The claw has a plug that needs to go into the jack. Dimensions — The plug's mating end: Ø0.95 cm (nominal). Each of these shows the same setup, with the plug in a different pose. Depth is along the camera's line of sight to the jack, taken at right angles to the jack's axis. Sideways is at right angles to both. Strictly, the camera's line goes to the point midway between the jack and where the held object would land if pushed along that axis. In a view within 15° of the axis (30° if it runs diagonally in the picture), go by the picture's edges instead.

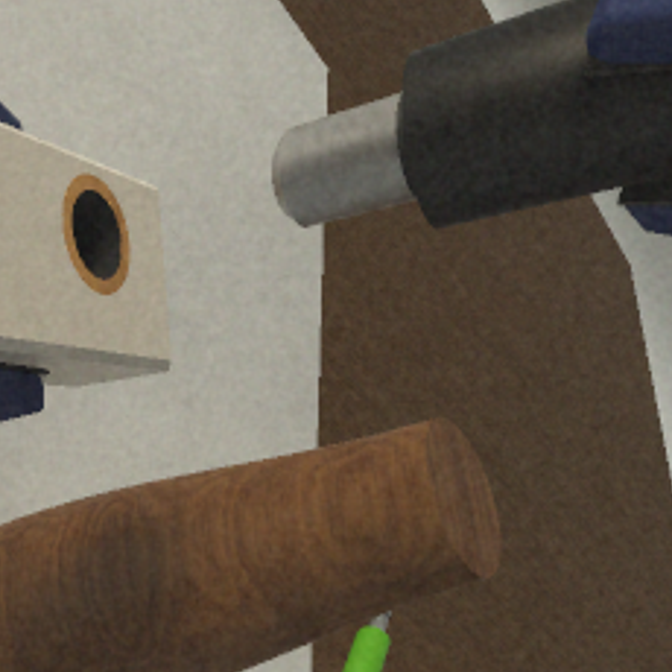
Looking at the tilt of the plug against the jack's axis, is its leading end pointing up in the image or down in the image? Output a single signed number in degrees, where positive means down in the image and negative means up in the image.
0

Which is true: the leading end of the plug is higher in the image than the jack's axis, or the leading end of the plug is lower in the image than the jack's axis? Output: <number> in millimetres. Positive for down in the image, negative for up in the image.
0.0

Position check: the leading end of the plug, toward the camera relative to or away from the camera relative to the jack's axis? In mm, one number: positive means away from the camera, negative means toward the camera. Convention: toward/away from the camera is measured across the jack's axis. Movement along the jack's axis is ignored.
0.0

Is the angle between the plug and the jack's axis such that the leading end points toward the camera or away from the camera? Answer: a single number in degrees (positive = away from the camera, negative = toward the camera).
0

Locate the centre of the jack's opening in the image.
(97, 235)

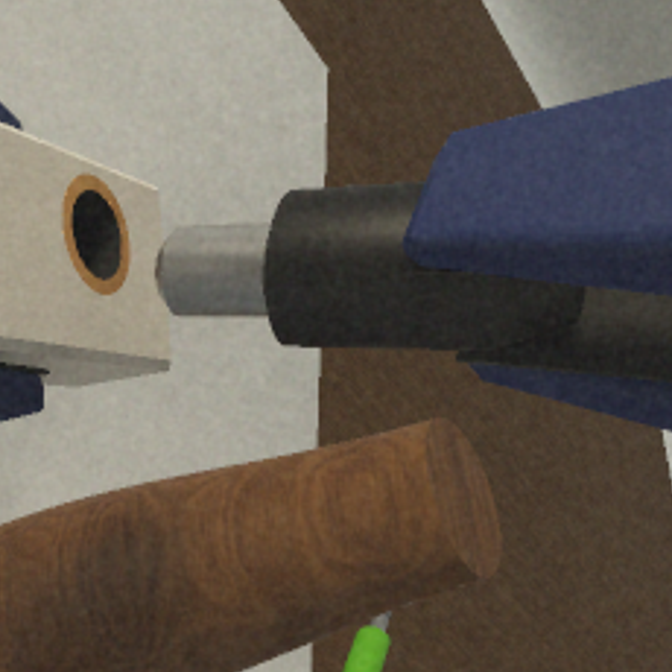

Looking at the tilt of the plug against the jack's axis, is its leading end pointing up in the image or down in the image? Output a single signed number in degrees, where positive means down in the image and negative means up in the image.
-11

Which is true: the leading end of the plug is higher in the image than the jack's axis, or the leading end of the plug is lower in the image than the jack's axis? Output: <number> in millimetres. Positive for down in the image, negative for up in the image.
5.8

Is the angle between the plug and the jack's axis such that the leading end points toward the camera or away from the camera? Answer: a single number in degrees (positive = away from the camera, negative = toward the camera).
-2

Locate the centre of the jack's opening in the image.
(97, 235)
